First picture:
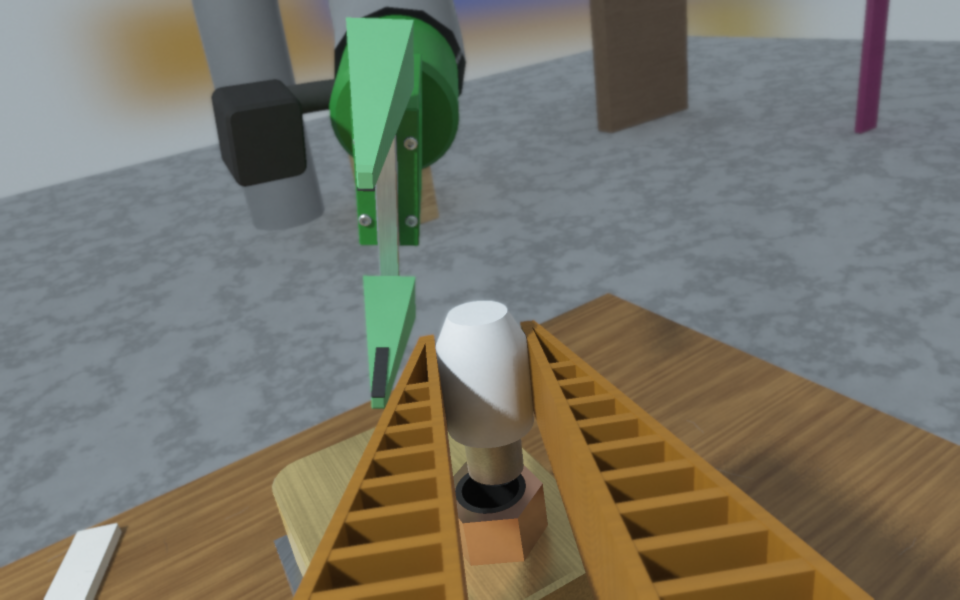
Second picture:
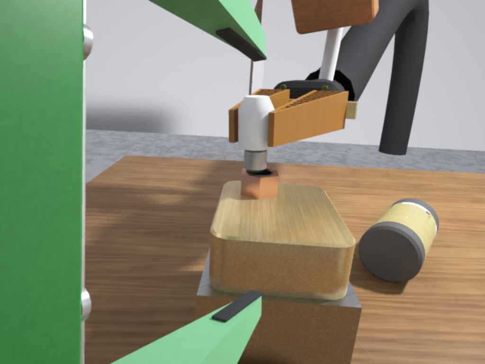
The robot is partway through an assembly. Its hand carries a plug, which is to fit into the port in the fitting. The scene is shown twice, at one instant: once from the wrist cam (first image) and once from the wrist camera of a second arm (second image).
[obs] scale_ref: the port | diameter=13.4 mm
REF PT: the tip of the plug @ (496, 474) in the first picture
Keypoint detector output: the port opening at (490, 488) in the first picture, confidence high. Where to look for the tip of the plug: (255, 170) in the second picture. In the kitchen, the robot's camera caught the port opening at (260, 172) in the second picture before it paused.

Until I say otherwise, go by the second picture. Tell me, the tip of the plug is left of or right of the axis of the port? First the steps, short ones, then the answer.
Lower end at (255, 170), port at (260, 172)
Gap along the axis ≈ 1.4 mm
Pushed straight in, it lands at (255, 172)
Its miss has a component of 5.0 px left
Scale that way ≈ 1.73 px/mm
Offset = 5.0 / 1.73 = 2.9 mm
=> Left

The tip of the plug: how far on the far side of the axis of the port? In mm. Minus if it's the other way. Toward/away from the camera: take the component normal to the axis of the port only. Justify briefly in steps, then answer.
The second picture: lower end at (255, 170), port at (260, 172)
The first picture: lower end at (496, 474), port at (490, 488)
Let g be the gap along the axis, d the offset away from the second picture's camera, and s the offset to the right in the second picture
s ≈ -2.9 mm
In the second picture it looks 0.8 mm out along the axis: 0.96 g + 0.27 d = 0.8
In the first picture it looks 2.9 mm out along the axis: 0.76 g - 0.61 d - 0.24 s = 2.9
Solving: g = 1.4 mm, d = -1.9 mm
=> -1.9

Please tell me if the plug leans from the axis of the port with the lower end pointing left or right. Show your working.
Lower end at (255, 170)
30 mm back along its center line: (256, 117)
If it were straight, that would be at (259, 117)
The difference has a component of 2.9 px left
At about 1.83 px/mm, that's 2.9 / 1.83 = 1.6 mm
Its back end leans asin(1.6 / 30) = 3° that way, so its lower end points right
=> Right

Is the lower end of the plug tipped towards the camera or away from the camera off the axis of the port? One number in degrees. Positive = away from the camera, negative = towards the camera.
2

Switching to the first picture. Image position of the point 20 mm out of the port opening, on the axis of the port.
(478, 417)

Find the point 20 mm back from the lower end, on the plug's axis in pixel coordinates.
(487, 399)

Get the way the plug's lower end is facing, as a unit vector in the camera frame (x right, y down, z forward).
[0.11, 0.92, 0.38]

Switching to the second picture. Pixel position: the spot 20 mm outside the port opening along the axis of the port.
(262, 137)

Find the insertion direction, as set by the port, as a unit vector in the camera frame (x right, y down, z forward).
[-0.06, 0.95, 0.30]

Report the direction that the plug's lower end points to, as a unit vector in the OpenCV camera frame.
[0.00, 0.94, 0.34]

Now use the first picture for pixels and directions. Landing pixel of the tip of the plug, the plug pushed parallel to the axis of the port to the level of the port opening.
(497, 478)
